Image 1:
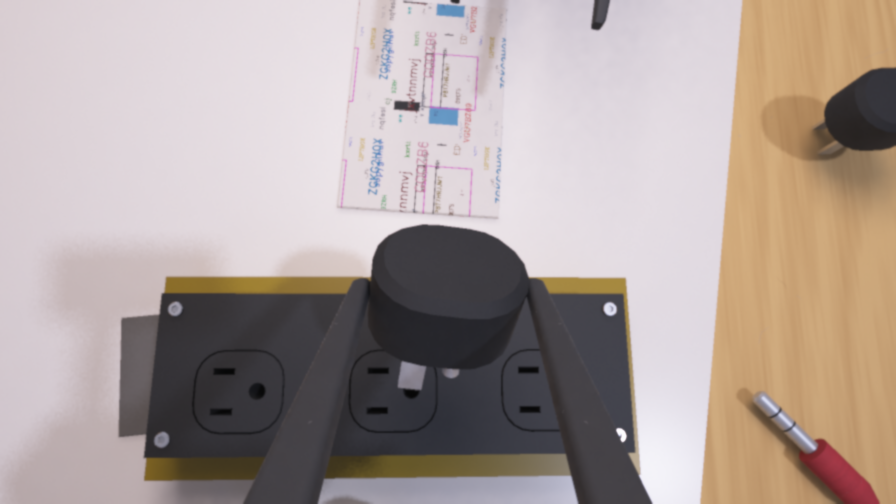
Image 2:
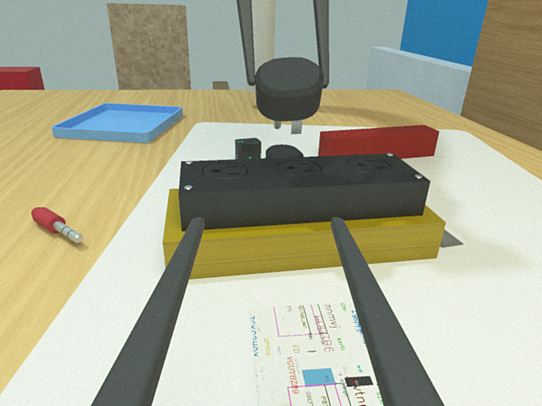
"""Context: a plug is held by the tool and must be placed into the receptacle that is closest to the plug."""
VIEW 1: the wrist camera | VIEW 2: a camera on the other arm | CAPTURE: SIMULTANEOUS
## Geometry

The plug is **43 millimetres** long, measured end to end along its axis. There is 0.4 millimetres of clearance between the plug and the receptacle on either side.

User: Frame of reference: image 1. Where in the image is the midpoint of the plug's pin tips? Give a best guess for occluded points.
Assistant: (429, 369)
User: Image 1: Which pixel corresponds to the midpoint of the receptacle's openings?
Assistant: (393, 390)
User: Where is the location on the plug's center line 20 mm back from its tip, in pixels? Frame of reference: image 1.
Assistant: (439, 323)
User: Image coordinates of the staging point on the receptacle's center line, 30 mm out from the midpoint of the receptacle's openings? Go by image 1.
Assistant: (387, 391)
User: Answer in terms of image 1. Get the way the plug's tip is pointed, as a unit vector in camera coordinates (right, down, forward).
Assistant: [-0.15, 0.72, 0.68]
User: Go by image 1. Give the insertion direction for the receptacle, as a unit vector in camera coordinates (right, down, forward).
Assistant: [-0.04, 0.23, 0.97]
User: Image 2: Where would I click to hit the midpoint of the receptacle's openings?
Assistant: (299, 167)
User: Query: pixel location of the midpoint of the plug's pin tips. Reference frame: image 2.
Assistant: (286, 126)
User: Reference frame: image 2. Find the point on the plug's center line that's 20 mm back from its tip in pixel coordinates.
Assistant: (288, 103)
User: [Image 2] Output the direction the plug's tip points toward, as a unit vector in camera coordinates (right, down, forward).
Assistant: [0.00, 0.49, 0.87]
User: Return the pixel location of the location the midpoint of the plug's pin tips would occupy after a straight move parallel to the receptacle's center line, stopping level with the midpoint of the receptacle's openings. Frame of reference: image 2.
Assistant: (284, 171)
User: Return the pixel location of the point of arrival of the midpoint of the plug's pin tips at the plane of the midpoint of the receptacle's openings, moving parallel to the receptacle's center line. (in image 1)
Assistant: (428, 371)
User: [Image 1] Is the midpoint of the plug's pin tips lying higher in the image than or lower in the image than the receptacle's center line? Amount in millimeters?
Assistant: higher, 6 mm
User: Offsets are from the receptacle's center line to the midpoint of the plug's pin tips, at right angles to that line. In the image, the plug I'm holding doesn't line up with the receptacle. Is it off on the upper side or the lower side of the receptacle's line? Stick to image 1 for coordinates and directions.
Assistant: upper
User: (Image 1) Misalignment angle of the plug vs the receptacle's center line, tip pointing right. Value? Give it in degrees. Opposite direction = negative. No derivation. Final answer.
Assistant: -7
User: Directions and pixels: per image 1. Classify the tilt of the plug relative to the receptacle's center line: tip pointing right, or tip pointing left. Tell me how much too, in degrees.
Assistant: left, 7°
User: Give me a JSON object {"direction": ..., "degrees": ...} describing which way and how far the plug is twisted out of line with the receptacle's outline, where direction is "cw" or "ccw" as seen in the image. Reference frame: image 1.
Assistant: {"direction": "cw", "degrees": 5}
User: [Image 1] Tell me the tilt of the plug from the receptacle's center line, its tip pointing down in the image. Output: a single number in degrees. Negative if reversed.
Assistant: 33
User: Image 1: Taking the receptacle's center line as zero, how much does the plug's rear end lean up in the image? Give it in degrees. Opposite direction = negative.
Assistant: 33
